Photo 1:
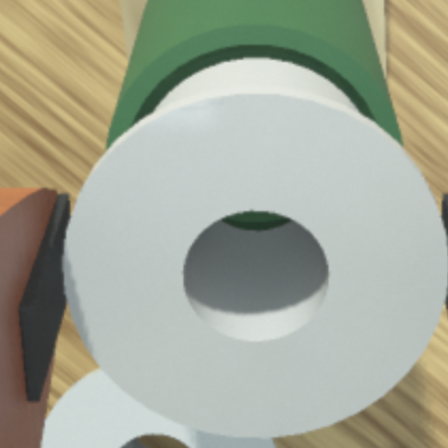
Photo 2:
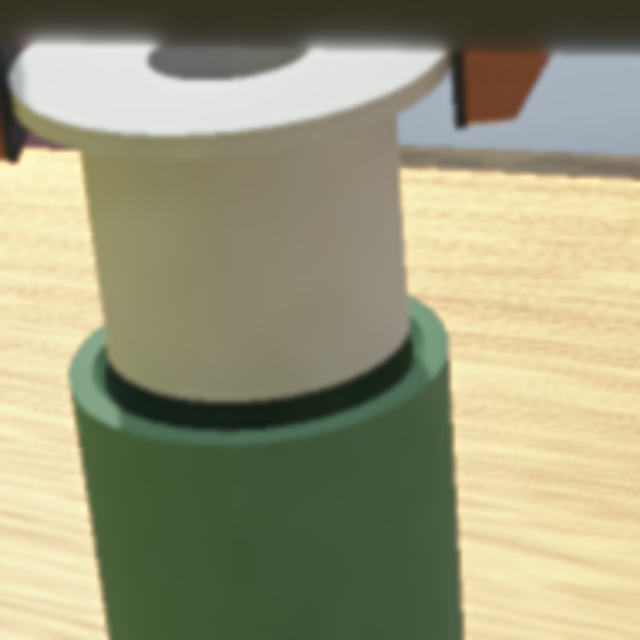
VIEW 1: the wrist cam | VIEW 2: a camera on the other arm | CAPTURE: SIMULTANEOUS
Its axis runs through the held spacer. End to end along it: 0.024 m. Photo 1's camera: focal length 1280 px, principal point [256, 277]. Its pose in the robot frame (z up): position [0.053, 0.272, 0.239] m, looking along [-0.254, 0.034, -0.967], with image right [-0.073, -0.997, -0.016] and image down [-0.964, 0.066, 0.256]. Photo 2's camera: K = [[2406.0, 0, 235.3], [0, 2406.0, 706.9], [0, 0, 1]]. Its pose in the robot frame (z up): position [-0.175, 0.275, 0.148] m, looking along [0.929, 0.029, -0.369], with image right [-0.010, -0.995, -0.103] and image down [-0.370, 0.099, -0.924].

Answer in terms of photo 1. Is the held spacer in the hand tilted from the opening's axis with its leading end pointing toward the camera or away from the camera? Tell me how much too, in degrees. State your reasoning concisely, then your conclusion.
If it were straight, the held spacer would be seen about 22° from end-on
It's seen about 22° from end-on
Its back end leans 22 - 22 = 0°
Answer: 0 degrees
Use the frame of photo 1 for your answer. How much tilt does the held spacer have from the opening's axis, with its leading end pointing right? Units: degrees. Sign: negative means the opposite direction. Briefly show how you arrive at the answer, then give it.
Leading end at [256, 175]
20 mm back along its center line: [256, 256]
If it were straight, that would be at [256, 255]
The difference has a component of 0.3 px left
At about 10.58 px/mm, that's 0.3 / 10.58 = 0.0 mm
Its back end leans asin(0.0 / 20) = 0° that way
Answer: 0
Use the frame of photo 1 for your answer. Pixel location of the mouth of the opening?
[254, 171]
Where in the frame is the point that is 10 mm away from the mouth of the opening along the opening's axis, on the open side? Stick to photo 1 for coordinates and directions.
[254, 207]
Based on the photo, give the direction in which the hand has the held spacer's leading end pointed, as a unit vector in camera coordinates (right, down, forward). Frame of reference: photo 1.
[0.00, -0.45, 0.89]
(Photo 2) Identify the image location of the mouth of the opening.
[257, 353]
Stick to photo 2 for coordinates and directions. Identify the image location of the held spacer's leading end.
[257, 330]
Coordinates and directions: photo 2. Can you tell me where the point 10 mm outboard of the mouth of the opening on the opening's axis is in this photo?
[246, 245]
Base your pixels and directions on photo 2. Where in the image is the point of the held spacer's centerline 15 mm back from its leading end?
[240, 164]
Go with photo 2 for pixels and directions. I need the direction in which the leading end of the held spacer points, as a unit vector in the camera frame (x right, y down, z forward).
[0.10, 0.82, 0.56]
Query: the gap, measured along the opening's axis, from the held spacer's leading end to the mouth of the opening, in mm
2.0
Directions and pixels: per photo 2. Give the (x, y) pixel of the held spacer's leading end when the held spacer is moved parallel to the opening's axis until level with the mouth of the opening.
[260, 351]
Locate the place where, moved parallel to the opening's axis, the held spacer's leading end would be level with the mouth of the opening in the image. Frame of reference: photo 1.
[256, 168]
